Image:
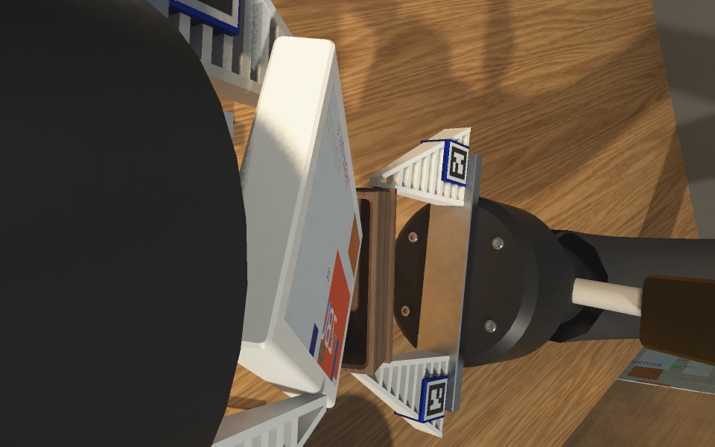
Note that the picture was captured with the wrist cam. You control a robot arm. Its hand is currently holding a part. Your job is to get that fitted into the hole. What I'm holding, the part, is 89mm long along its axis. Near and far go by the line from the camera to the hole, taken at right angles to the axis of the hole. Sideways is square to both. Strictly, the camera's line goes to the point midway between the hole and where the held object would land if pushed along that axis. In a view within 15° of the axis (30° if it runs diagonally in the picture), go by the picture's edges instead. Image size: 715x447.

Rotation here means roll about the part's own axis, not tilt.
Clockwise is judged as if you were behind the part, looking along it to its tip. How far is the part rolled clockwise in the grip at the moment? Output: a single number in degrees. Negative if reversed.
+5
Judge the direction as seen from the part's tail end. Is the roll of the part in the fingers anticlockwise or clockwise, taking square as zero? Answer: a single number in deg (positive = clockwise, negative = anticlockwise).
+5
